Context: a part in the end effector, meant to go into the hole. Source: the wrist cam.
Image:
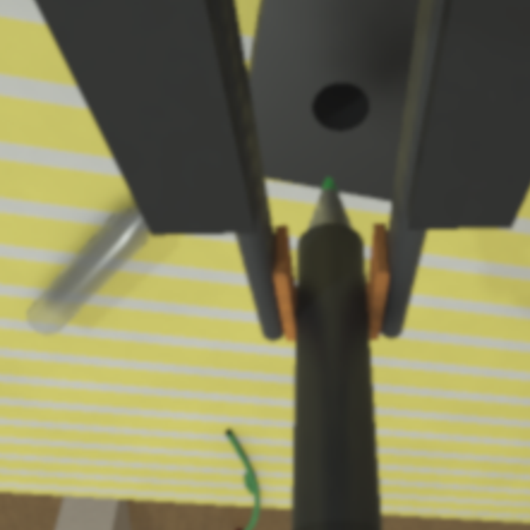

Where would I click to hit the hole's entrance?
[340, 107]
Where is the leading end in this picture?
[329, 179]
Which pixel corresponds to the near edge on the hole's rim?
[340, 82]
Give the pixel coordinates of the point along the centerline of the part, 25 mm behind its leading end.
[330, 253]
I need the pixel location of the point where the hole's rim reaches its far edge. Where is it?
[341, 131]
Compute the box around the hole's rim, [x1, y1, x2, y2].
[312, 82, 369, 131]
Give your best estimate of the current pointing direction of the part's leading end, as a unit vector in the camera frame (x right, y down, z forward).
[-0.02, -0.81, 0.59]
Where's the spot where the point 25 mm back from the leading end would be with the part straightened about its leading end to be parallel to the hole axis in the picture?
[330, 251]
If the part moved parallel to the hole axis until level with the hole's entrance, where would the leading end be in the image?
[328, 112]
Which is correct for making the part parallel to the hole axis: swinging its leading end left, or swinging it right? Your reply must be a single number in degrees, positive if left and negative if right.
0
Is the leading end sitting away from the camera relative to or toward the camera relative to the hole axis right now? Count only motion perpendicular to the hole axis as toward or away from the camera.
Away
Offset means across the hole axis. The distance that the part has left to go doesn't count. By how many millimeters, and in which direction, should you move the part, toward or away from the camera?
1.4 mm toward the camera
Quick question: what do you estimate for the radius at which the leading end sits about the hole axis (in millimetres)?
3.9 mm
